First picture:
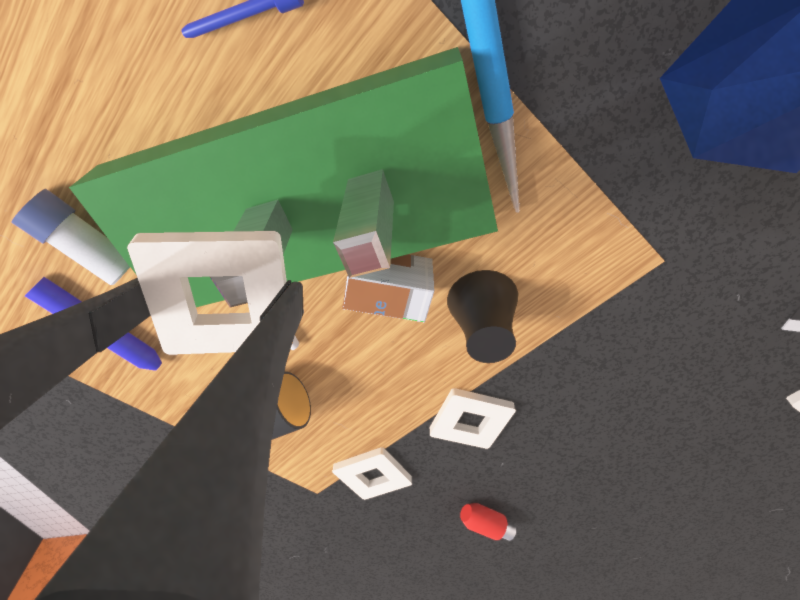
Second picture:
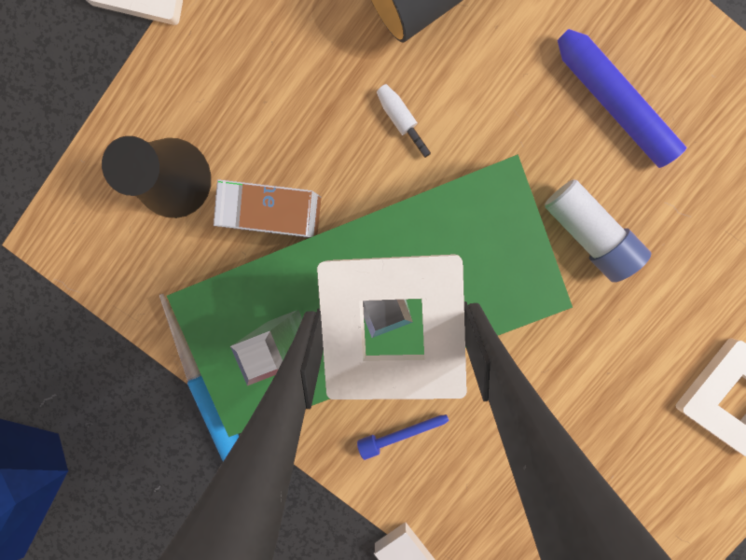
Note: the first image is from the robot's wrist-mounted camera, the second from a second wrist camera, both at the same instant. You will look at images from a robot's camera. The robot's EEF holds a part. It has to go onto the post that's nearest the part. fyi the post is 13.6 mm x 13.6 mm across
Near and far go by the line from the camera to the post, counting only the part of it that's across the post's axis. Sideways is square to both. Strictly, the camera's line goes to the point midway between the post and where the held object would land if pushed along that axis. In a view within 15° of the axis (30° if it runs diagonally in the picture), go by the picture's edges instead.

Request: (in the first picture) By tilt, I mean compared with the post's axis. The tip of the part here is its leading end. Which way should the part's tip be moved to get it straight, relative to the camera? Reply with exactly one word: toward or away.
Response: toward

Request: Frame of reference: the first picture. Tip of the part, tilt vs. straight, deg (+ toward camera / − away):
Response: -4.4°

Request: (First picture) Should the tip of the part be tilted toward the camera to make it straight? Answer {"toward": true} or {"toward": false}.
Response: {"toward": true}

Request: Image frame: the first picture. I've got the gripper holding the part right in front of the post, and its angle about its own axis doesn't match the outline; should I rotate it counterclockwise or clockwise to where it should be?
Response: Rotate it 18.5° counterclockwise.

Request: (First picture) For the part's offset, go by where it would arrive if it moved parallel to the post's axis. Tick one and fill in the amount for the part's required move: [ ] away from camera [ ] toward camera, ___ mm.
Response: Away from camera, 2.0 mm

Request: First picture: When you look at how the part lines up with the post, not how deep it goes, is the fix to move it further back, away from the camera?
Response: Yes

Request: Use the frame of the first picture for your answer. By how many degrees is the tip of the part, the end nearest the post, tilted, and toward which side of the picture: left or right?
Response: 4.0° to the left

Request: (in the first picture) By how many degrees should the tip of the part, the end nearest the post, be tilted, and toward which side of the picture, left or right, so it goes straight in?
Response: 4.0° to the right

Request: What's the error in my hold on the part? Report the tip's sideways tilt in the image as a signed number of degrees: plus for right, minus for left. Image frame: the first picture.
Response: -4.0°

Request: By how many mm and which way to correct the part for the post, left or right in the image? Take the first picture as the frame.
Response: 4.2 mm right
